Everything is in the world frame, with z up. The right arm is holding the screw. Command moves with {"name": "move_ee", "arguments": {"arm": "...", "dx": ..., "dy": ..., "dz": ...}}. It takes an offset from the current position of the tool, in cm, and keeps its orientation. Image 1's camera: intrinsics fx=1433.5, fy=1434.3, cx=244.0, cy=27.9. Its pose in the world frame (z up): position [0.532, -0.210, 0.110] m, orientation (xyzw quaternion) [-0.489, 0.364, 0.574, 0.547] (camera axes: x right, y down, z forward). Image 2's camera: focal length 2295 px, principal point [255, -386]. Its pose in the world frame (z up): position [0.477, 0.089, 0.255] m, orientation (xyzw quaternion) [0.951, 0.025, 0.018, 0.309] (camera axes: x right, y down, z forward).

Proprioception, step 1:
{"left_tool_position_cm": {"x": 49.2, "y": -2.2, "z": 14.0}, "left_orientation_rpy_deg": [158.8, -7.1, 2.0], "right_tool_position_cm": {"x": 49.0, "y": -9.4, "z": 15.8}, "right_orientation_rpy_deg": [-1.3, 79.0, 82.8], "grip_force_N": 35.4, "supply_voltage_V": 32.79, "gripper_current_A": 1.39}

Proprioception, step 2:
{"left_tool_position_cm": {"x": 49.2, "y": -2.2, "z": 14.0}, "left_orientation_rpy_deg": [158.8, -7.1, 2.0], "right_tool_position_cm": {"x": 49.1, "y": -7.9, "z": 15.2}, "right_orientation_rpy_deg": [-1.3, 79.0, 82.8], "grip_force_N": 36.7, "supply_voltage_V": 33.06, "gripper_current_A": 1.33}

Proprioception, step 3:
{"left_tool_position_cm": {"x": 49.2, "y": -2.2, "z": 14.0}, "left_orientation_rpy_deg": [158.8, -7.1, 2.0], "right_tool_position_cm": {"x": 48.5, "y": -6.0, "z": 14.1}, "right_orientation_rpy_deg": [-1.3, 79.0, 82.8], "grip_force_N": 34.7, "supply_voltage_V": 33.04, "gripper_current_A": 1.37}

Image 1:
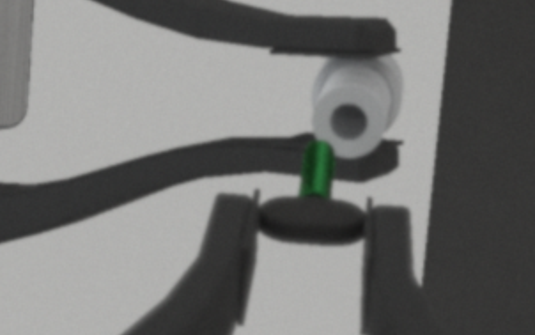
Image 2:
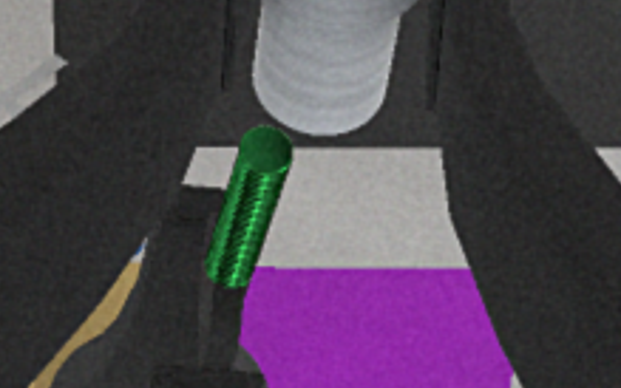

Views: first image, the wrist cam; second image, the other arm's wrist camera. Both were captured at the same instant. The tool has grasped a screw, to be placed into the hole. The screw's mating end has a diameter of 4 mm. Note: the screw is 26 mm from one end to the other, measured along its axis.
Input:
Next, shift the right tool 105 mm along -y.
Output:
{"name": "move_ee", "arguments": {"arm": "right", "dx": 0.0, "dy": -10.5, "dz": 0.0}}
